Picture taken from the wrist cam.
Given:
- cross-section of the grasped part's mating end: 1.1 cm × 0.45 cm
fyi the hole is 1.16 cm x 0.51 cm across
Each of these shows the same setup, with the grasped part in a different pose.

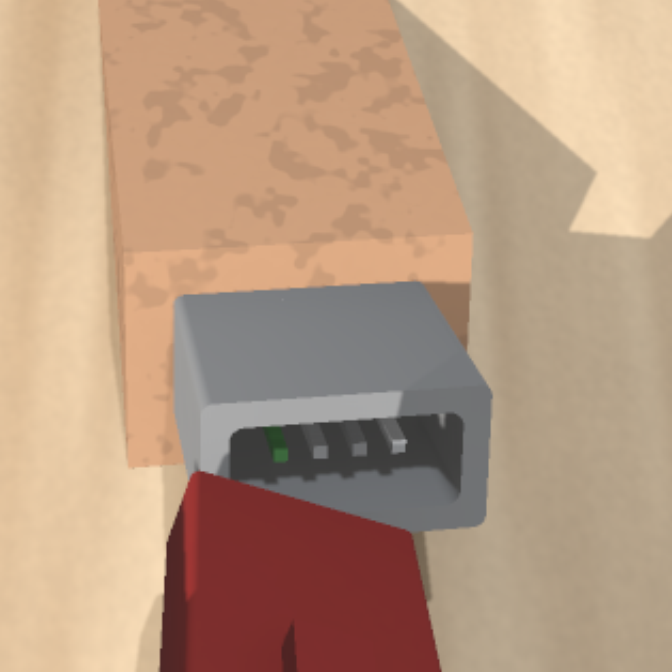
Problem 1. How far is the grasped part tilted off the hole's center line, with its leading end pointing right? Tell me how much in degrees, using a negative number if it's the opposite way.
7.5
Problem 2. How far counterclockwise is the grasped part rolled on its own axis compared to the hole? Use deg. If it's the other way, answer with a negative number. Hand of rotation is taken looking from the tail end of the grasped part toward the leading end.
-18.1
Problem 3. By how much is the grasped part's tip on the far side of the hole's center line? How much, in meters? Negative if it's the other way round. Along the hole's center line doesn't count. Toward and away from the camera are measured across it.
0.0011
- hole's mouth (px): (346, 467)
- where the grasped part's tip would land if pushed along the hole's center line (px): (281, 512)
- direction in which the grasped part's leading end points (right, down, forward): [0.00, -0.26, 0.97]

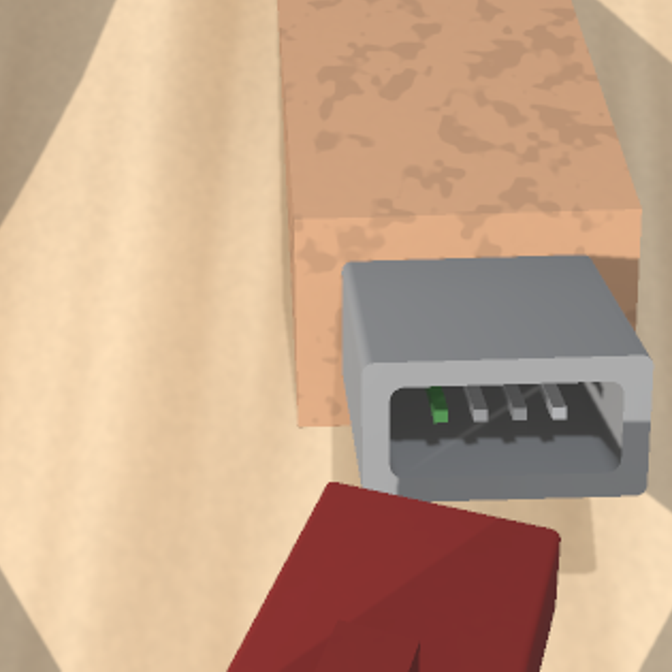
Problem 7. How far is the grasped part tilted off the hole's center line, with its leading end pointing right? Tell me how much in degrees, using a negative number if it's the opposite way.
20.7
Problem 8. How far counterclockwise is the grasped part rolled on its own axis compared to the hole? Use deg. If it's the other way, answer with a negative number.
-1.8
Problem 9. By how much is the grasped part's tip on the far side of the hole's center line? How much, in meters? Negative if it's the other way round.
0.0013
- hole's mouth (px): (506, 430)
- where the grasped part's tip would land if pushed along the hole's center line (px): (423, 477)
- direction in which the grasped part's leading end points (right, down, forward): [0.36, -0.27, 0.89]

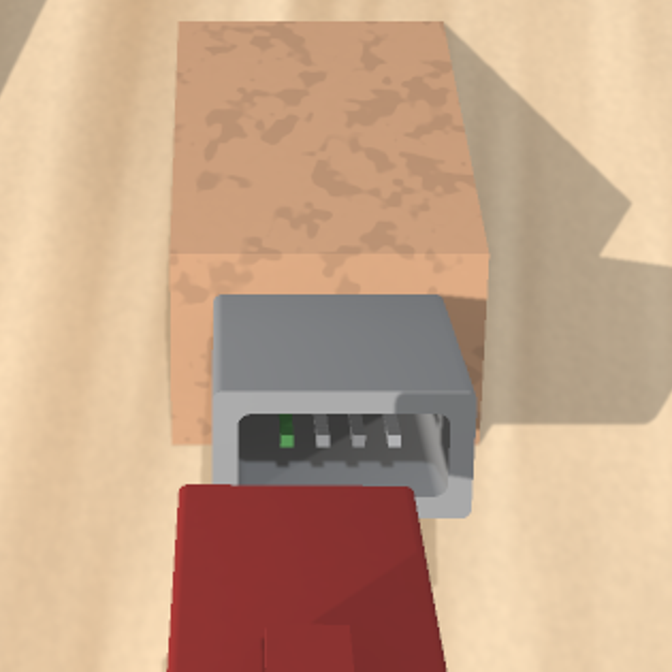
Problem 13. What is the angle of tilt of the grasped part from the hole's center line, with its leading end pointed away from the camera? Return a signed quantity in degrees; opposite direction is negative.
-3.1
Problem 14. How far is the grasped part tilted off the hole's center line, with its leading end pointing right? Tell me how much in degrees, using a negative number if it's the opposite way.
1.2
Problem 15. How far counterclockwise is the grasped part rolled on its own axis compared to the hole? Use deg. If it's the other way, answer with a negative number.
0.0
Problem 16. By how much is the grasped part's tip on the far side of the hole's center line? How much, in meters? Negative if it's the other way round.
-0.0033
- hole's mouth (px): (343, 455)
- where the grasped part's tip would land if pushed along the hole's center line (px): (285, 408)
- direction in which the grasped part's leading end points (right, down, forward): [0.01, -0.31, 0.95]

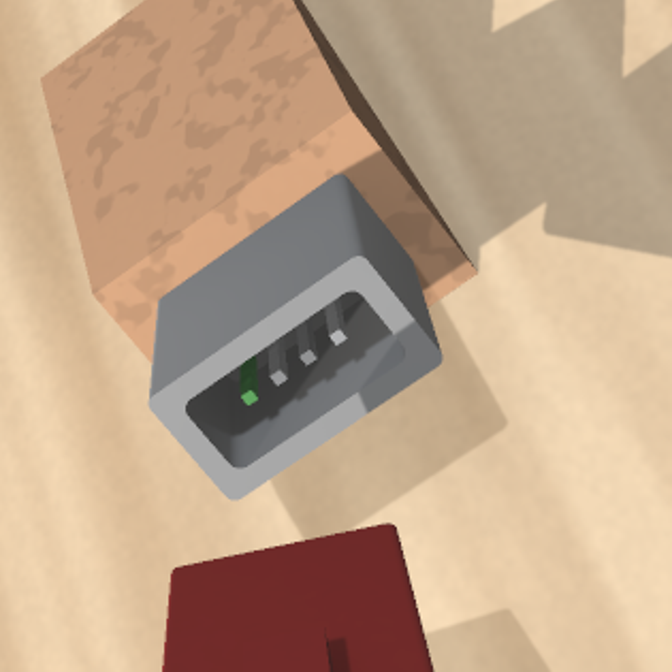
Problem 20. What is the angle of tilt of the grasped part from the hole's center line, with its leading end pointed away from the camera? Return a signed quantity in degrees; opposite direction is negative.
9.8
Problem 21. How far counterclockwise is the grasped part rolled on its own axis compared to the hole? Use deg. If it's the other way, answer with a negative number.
-24.8
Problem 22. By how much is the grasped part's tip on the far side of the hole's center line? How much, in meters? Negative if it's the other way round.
0.0054
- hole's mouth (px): (294, 381)
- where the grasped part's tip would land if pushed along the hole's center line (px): (283, 471)
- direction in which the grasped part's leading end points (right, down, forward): [0.01, -0.09, 1.00]

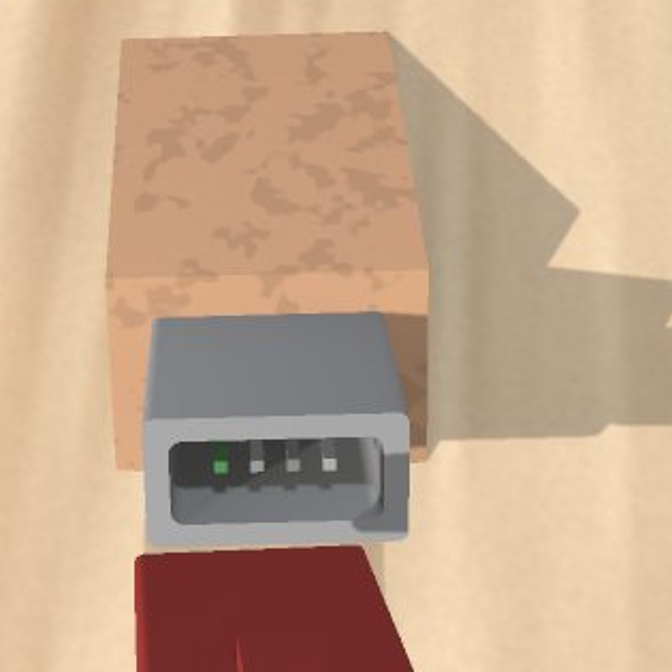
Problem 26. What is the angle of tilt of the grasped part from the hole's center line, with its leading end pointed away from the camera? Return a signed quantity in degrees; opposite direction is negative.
10.5
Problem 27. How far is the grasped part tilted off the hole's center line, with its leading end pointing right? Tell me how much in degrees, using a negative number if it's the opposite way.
-5.1
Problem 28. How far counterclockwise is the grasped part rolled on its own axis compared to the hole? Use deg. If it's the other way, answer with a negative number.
-1.7
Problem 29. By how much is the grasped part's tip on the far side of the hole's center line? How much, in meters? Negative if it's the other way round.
-0.0001
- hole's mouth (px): (276, 481)
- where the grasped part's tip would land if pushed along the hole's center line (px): (246, 480)
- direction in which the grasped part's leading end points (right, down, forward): [-0.08, -0.08, 0.99]

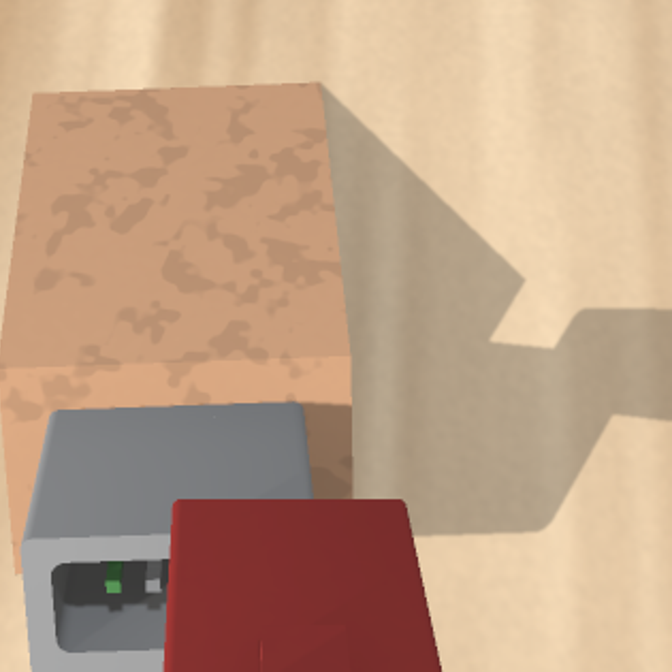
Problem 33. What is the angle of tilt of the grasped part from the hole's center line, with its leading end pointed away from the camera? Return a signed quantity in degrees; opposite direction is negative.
0.0
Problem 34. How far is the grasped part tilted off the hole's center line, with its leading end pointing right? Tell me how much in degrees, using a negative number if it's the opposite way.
0.0
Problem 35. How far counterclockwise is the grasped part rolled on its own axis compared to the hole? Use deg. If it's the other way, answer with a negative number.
-2.3
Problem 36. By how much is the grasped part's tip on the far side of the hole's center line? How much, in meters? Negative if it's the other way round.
-0.0042
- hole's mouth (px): (172, 604)
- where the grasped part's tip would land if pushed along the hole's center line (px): (287, 527)
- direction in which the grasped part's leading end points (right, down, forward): [0.00, -0.26, 0.97]

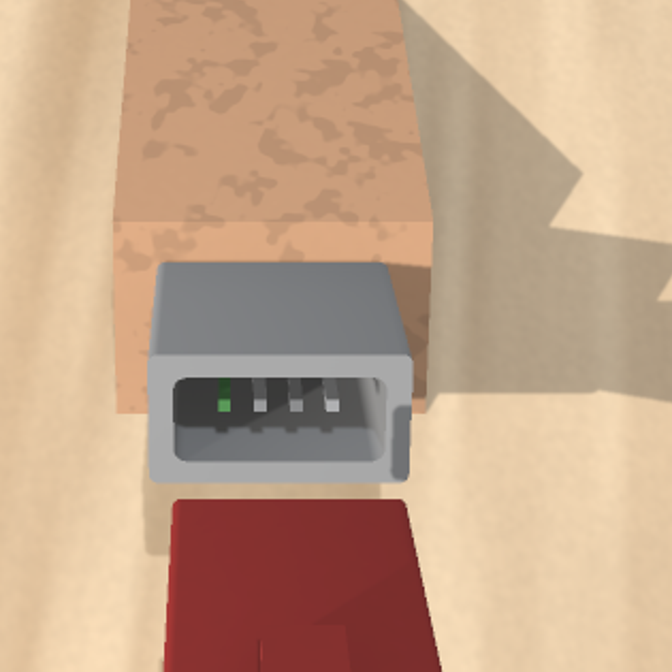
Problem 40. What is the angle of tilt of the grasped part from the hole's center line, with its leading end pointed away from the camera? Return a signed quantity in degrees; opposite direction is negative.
0.0
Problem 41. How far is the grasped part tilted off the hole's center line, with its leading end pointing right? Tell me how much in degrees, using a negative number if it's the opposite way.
0.0
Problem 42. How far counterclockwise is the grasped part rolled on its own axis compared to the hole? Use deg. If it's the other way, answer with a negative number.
0.0
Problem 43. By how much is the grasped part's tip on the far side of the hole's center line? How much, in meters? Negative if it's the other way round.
0.0000
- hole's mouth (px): (279, 420)
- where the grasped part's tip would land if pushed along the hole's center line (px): (279, 420)
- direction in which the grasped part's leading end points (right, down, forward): [0.00, -0.26, 0.97]

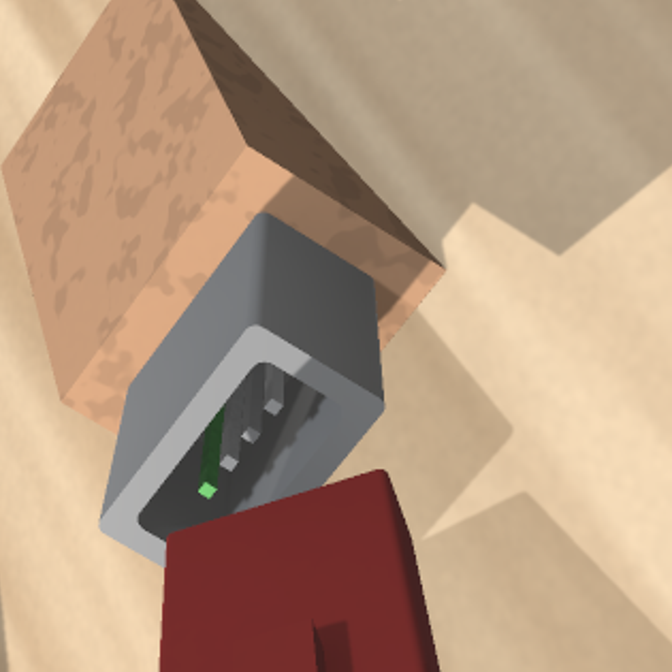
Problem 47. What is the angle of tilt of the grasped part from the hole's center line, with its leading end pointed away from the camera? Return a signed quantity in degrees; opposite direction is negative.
3.9
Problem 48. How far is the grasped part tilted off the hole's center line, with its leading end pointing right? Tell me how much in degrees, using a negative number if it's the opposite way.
-3.3
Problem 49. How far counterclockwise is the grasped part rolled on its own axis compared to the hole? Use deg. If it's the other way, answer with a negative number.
-37.4
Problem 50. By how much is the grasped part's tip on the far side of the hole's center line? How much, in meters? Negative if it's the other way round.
0.0018
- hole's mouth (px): (238, 467)
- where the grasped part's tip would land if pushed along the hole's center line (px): (289, 502)
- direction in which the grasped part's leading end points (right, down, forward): [0.00, -0.26, 0.97]
